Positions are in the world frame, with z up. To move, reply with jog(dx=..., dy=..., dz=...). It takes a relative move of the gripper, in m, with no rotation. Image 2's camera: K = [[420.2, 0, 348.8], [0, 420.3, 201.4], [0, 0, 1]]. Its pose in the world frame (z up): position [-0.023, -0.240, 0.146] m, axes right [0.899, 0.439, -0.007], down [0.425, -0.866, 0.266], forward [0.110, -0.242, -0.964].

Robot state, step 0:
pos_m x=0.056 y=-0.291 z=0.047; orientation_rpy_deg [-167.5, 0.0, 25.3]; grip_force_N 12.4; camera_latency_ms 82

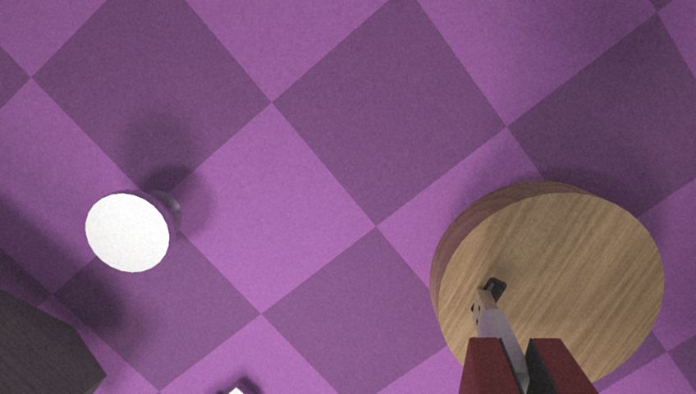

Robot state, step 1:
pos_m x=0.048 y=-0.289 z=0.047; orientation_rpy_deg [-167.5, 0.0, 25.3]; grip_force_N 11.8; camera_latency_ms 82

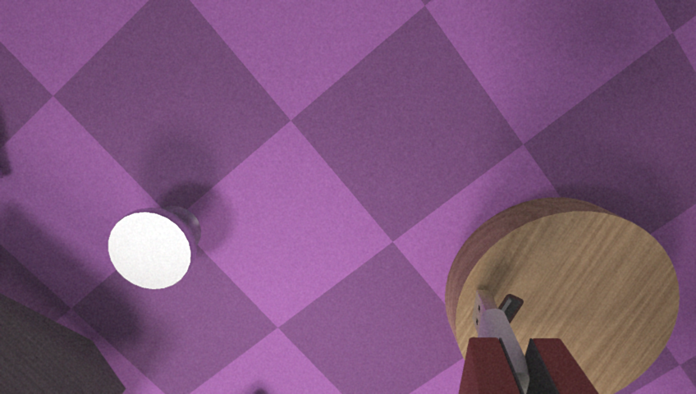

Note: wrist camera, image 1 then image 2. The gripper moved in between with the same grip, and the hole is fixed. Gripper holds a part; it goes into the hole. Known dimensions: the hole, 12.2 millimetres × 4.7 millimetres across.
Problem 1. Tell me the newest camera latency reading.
82 ms
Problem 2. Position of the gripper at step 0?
x=0.056 y=-0.291 z=0.047
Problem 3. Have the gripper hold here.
jog(dx=0.000, dy=0.000, dz=0.000)
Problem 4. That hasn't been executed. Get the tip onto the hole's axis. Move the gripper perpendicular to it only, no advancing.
jog(dx=0.010, dy=0.000, dz=0.000)
